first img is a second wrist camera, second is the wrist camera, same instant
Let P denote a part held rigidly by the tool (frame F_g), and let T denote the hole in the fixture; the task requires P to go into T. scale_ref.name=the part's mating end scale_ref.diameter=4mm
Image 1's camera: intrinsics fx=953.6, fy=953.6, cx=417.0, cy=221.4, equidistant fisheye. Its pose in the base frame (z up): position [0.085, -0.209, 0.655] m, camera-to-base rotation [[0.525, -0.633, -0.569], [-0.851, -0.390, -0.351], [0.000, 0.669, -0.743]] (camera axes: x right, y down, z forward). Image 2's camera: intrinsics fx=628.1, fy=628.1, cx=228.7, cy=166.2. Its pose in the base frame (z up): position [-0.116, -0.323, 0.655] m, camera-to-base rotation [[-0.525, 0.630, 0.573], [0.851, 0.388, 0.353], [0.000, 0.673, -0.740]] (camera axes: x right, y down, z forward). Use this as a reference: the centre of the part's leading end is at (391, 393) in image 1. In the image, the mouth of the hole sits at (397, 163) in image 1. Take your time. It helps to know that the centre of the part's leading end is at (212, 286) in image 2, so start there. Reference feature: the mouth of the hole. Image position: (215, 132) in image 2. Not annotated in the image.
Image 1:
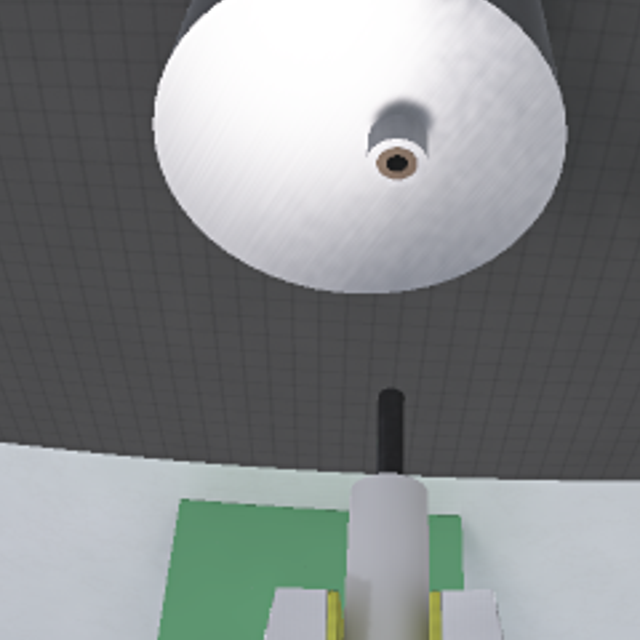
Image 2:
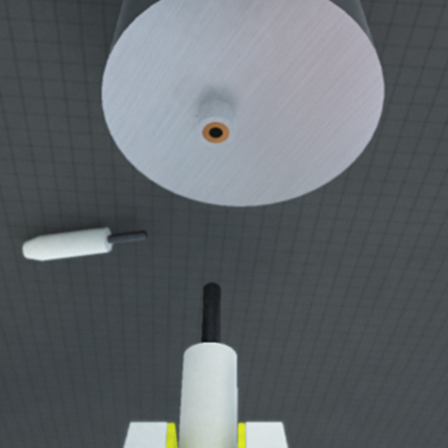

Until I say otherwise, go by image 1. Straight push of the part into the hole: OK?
Yes. It's lined up and straight, so guide it straight in.
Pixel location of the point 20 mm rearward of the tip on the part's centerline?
(389, 506)
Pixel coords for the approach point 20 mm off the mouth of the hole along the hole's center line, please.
(395, 234)
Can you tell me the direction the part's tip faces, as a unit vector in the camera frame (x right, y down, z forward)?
[0.00, -0.67, 0.75]
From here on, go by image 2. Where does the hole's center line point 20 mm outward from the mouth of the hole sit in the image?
(214, 179)
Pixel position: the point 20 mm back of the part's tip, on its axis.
(210, 365)
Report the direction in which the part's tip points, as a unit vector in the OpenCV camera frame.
[0.00, -0.68, 0.74]
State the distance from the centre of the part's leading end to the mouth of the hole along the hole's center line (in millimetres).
55.4
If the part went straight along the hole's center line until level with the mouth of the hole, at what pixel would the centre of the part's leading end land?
(215, 132)
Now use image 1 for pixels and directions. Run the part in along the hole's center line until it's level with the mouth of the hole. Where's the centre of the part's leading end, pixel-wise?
(397, 163)
